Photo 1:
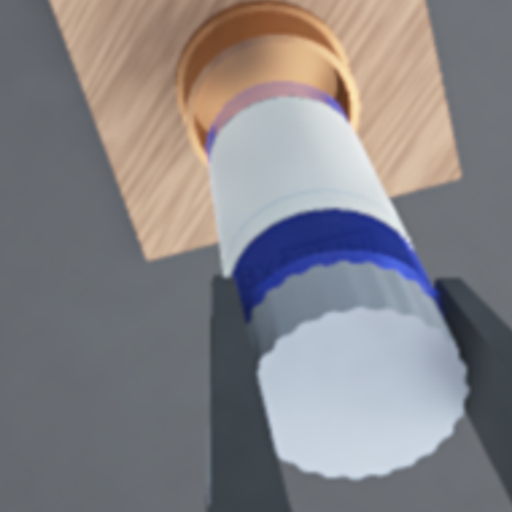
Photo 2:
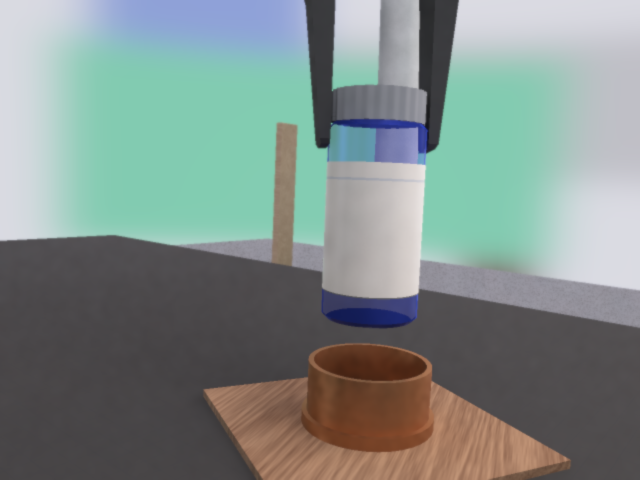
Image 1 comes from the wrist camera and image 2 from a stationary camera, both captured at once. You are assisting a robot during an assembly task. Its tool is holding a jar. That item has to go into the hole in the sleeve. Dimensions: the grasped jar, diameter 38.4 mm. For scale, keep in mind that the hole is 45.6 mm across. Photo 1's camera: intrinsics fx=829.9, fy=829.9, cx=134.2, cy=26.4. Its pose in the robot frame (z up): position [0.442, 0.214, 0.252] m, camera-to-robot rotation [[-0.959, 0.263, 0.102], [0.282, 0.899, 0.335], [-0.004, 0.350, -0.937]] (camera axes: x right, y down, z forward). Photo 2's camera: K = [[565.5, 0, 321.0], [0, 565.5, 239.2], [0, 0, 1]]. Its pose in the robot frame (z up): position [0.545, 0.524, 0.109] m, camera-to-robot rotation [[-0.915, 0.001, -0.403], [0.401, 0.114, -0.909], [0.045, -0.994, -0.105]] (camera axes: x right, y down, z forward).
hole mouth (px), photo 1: (272, 115)
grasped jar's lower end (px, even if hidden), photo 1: (277, 143)
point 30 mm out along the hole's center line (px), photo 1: (290, 168)
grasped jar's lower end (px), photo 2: (368, 317)
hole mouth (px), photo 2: (369, 361)
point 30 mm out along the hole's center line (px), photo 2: (373, 288)
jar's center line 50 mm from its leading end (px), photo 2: (374, 193)
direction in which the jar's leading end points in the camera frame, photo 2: [-0.04, 0.99, 0.10]
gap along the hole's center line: 17.9 mm
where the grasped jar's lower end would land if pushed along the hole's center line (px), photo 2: (366, 360)
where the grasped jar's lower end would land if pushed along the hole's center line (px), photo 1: (267, 113)
